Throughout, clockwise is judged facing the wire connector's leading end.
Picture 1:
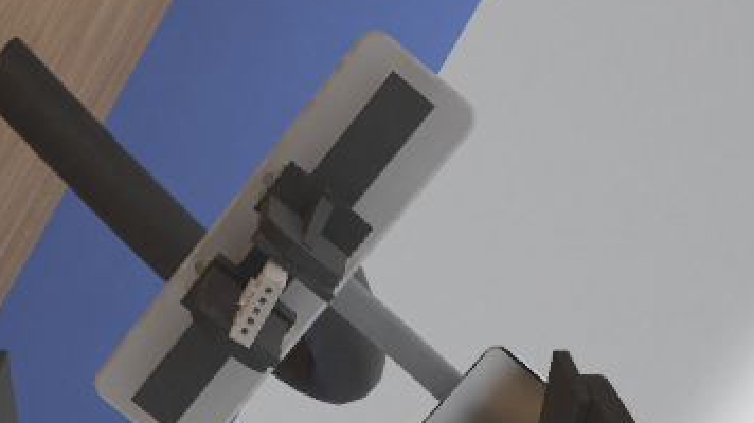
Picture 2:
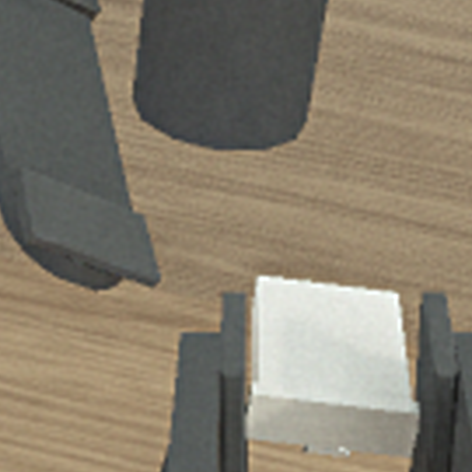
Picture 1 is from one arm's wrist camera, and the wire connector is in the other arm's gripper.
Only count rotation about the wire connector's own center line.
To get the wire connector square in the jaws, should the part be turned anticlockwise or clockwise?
Clockwise
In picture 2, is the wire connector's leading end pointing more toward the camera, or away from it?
Away
